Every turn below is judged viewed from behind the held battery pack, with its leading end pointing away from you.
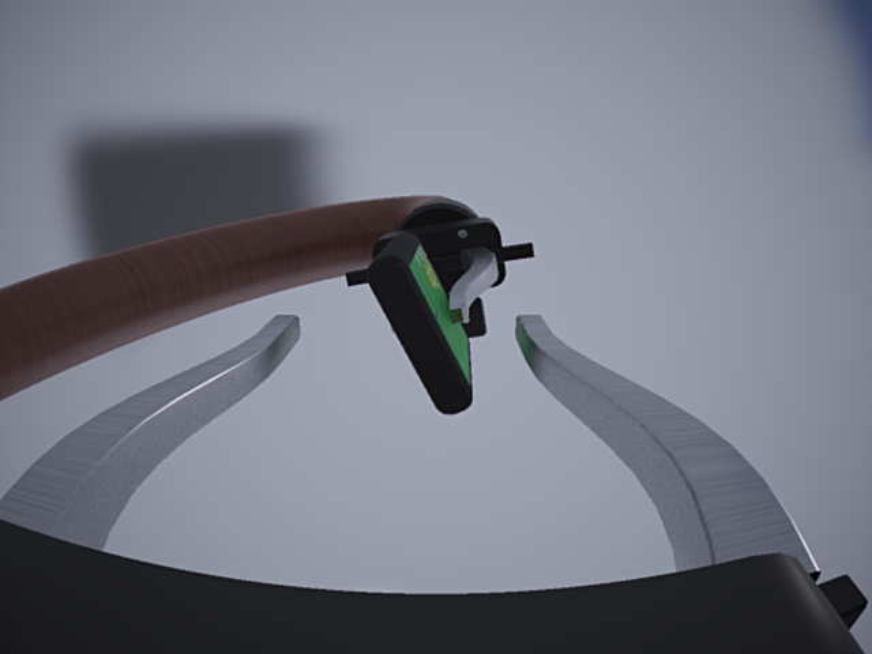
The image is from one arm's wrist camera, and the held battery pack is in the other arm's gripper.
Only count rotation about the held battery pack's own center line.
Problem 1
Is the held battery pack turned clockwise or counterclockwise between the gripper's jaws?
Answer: clockwise

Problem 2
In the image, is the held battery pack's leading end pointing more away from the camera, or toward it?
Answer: toward

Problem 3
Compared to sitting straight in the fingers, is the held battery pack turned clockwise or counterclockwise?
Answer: clockwise
